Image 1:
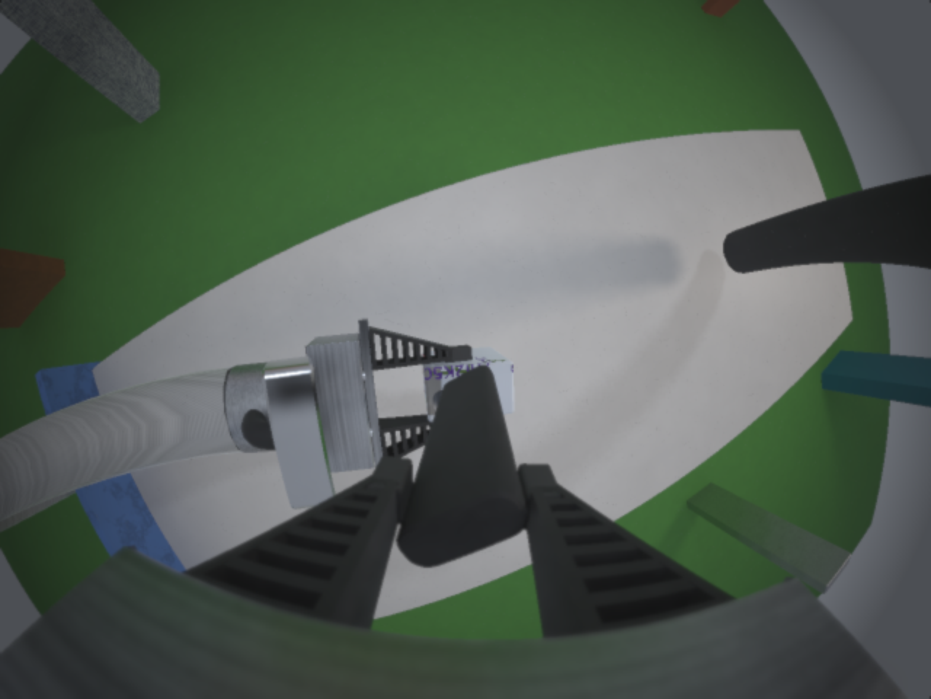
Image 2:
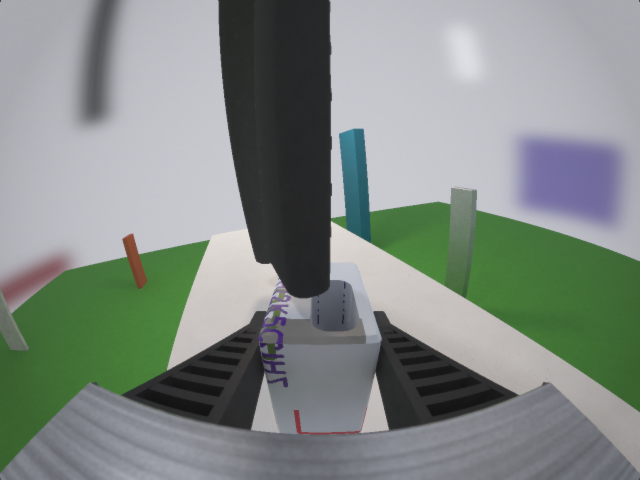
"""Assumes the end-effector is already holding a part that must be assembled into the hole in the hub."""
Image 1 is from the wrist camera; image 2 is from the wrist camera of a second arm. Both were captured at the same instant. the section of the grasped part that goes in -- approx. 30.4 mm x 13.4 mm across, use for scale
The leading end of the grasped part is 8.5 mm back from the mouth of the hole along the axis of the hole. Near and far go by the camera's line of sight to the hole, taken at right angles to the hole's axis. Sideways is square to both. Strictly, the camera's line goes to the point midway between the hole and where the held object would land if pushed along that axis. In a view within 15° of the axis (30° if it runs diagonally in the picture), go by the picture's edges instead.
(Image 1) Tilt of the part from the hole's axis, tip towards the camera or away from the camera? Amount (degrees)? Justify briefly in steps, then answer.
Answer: Tip at (468, 383)
50 mm back along its center line: (467, 411)
If it were straight, that would be at (486, 411)
The difference has a component of 8.1 px towards the camera
At about 2.13 px/mm, that's 8.1 / 2.13 = 3.8 mm
Its rear end leans asin(3.8 / 50) = 4° that way, so its tip points away from the camera
Answer: 4° away
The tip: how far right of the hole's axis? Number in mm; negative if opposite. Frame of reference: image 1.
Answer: 9.5
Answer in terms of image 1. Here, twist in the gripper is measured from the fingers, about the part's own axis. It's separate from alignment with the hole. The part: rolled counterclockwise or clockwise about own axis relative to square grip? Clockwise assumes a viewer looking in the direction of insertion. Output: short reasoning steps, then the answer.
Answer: Across its tip, its midline runs from (446, 394) to (490, 371)
Square in the fingers, that would run from (443, 382) to (493, 384)
So it's rolled about 31° counterclockwise
Answer: counterclockwise
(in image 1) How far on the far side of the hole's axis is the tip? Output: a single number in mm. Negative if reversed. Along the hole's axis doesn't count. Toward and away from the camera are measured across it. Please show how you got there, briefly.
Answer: Image 1: tip at (468, 383), hole at (459, 400)
Image 2: tip at (296, 271), hole at (333, 301)
Let g be the gap along the axis, d the offset away from image 1's camera, and s the offset to the right in image 1
s ≈ 9.5 mm
In image 1 it looks -6.5 mm out along the axis: 0.32 g + 0.95 d - 0.07 s = -6.5
In image 2 it looks 9.4 mm out along the axis: 0.85 g + 0.24 d + 0.47 s = 9.4
Solving: g = 8.3 mm, d = -8.9 mm
Answer: -8.9
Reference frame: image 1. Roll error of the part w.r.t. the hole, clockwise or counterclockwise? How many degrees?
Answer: 26° counterclockwise
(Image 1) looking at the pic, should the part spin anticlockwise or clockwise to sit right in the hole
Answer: clockwise
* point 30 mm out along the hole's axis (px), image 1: (466, 417)
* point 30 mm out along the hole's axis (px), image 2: (335, 209)
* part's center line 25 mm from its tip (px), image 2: (291, 198)
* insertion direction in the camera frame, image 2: [0.00, 0.95, 0.30]
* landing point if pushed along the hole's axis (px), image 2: (297, 293)
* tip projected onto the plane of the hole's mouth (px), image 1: (466, 380)
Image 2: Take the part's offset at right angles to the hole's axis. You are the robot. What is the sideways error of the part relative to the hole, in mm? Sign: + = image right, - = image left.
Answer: -12.0 mm
